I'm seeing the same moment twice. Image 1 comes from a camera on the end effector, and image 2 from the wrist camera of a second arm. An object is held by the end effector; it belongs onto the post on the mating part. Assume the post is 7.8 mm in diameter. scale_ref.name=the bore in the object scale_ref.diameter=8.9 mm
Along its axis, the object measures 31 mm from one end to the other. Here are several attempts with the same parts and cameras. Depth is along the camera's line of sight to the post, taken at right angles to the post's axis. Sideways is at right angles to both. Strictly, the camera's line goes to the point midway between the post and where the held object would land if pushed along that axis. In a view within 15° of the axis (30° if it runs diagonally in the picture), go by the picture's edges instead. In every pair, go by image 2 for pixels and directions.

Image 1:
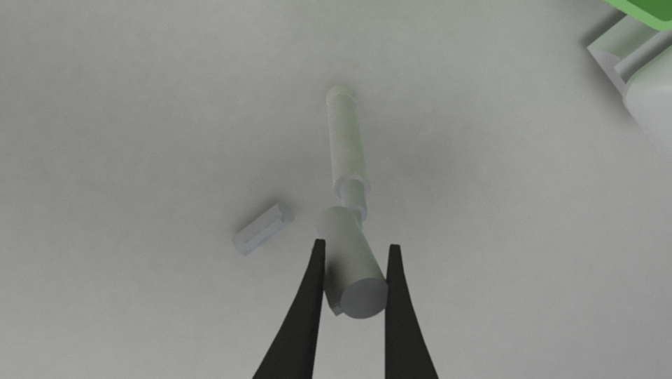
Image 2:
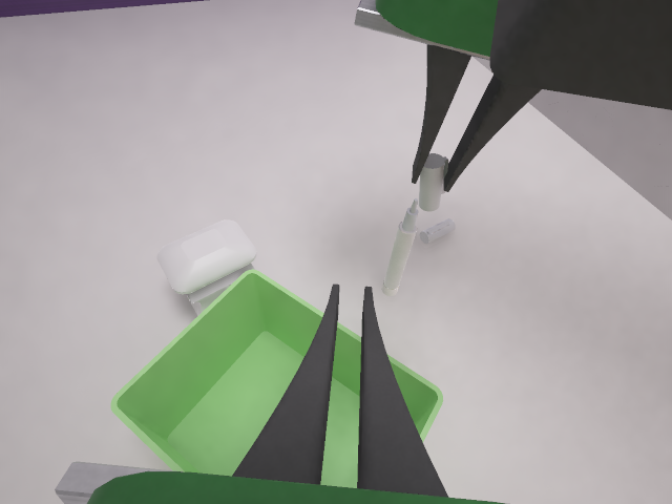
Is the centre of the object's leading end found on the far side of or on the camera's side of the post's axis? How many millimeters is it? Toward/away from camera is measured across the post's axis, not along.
5.1 mm to the camera's side
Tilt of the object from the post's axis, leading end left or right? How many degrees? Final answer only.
10° right
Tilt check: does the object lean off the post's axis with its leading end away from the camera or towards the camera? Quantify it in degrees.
4° away
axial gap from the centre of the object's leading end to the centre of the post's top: 4.0 mm

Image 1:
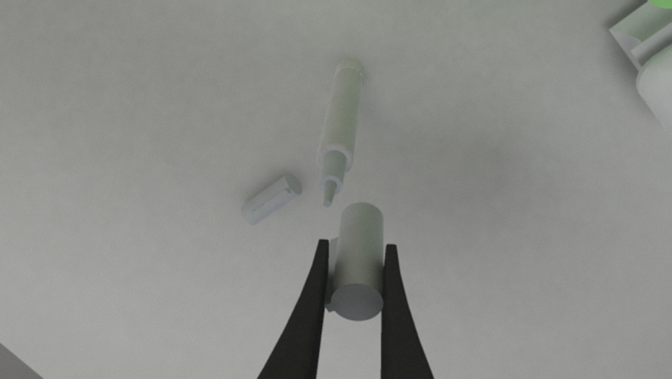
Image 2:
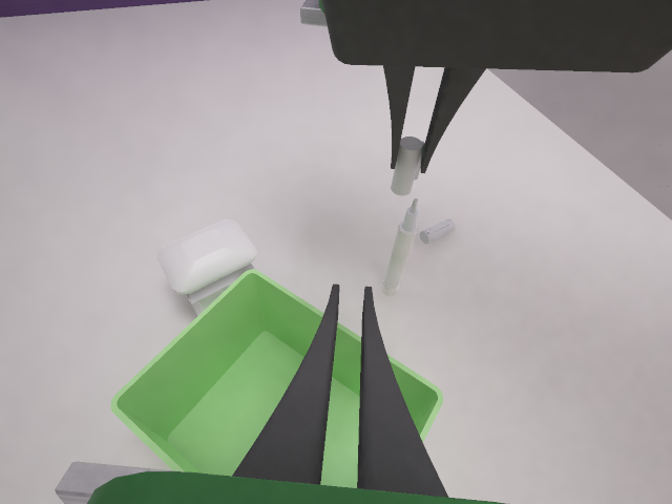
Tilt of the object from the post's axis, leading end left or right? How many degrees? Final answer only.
1° right
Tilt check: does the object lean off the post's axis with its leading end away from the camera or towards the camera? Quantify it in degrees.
0°
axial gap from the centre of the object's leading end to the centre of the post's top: 6.8 mm

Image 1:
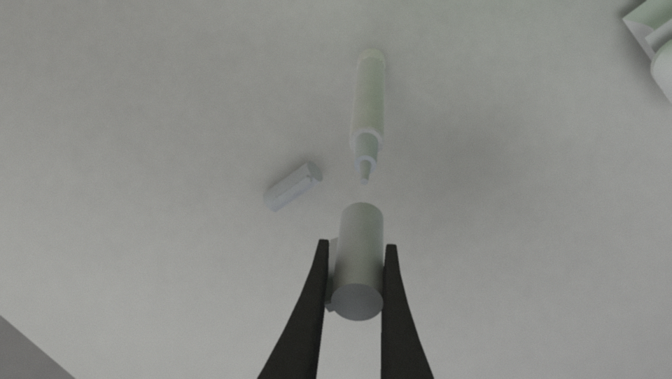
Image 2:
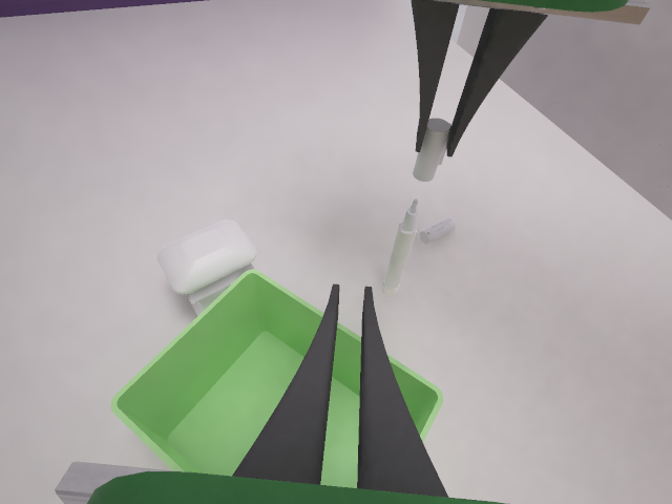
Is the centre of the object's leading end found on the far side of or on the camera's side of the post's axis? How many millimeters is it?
0.0 mm
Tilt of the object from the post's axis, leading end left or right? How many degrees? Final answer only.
0°
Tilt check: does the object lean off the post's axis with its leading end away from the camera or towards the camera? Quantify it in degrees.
0°
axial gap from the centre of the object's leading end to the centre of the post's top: 18.7 mm

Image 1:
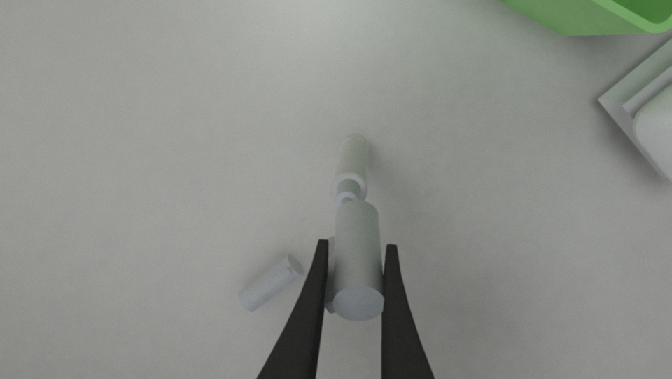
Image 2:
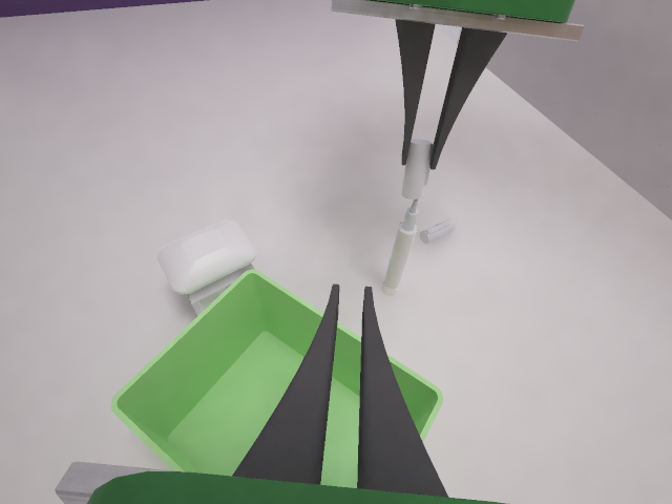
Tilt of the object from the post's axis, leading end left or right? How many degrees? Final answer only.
6° right
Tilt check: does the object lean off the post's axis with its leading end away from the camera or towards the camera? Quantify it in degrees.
21° towards
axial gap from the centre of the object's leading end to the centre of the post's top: 2.6 mm

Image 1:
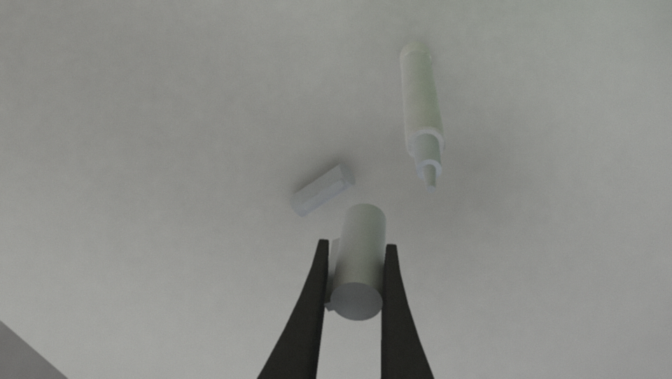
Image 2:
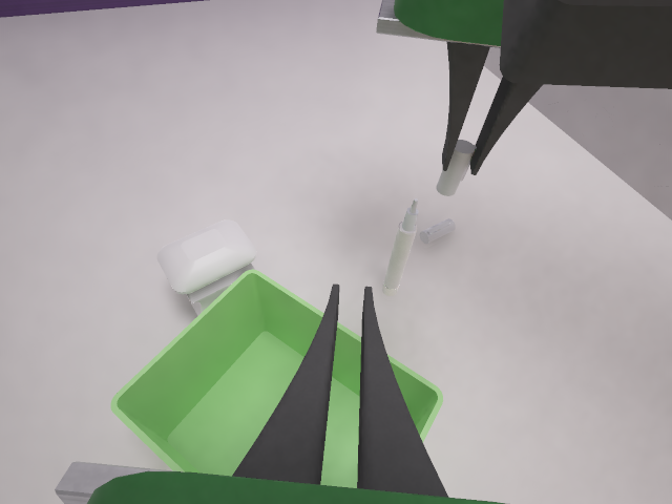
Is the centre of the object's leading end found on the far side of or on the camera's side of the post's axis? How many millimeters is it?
13.0 mm to the far side
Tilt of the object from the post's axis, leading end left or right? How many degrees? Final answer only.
2° left
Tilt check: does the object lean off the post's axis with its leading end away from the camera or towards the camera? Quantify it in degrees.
1° away
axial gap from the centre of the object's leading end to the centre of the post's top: 2.5 mm
